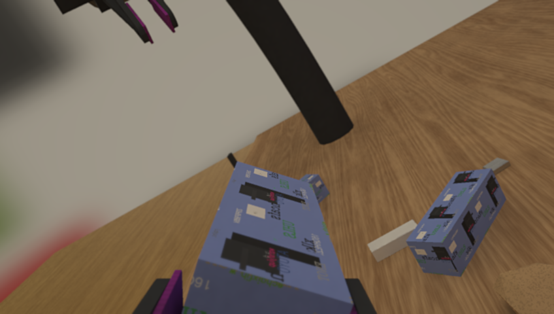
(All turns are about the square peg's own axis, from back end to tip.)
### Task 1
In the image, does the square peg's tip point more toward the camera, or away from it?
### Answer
Away

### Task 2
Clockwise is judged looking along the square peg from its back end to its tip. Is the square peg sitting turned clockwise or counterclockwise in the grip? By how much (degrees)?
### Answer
17 deg clockwise

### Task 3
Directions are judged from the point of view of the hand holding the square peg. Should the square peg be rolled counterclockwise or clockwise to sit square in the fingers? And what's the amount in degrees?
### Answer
17 deg counterclockwise

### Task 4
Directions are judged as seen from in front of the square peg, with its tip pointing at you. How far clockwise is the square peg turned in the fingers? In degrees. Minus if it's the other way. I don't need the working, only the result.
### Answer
-17

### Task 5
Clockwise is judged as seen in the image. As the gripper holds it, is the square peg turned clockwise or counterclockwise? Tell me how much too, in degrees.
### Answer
17 deg clockwise
